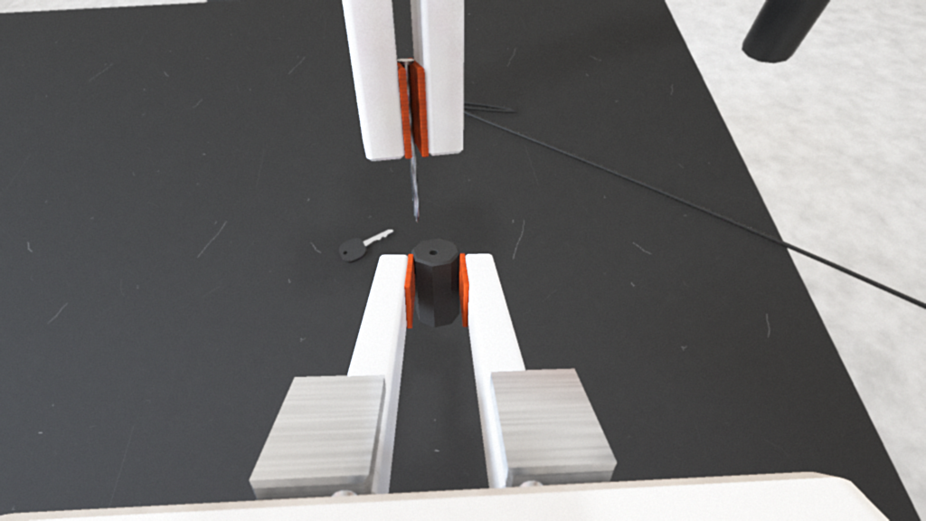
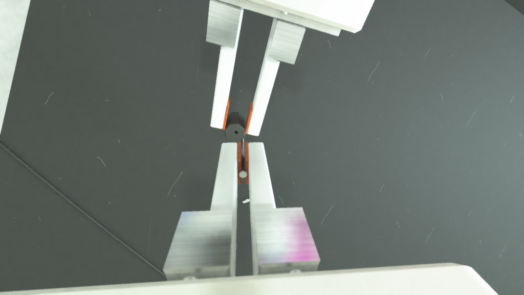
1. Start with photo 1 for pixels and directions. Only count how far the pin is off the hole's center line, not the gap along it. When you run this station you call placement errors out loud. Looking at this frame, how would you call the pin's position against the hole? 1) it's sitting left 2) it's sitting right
1
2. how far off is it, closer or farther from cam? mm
closer, 3.7 mm
